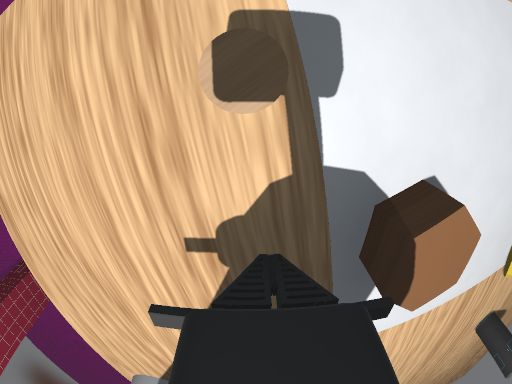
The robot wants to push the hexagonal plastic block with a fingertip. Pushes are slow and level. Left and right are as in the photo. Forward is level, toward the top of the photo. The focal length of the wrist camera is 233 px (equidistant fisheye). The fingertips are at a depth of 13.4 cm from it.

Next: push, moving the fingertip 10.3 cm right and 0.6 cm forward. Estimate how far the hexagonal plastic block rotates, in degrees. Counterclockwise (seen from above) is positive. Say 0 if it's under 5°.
0
